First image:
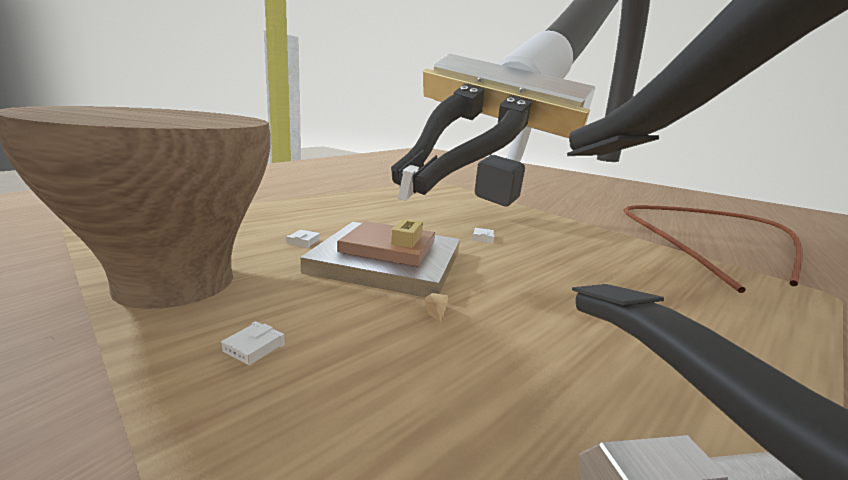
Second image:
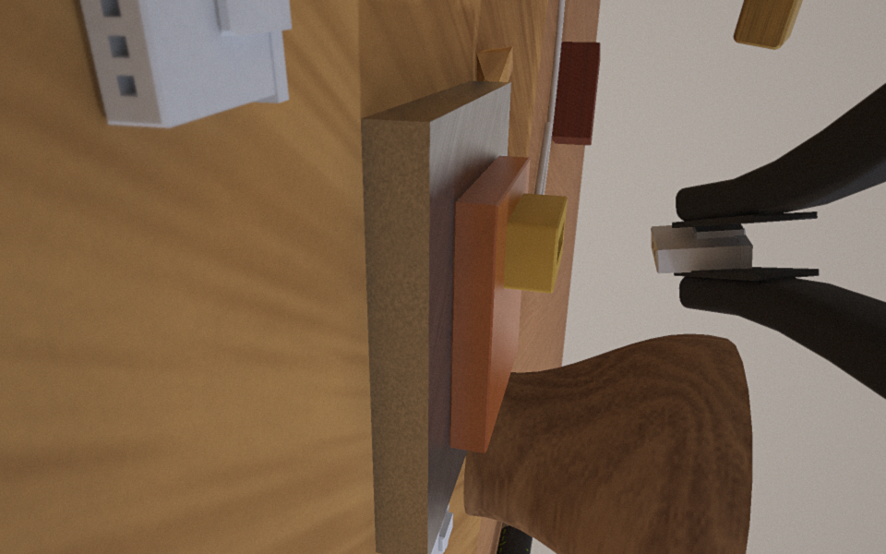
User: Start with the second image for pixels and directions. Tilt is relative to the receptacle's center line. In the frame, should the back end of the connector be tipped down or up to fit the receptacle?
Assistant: down

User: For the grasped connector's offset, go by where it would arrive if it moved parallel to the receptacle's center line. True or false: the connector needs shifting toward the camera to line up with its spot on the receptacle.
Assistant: True

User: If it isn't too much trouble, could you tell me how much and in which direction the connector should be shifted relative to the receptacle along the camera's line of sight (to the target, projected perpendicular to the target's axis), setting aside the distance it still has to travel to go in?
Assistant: 5.6 mm toward the camera
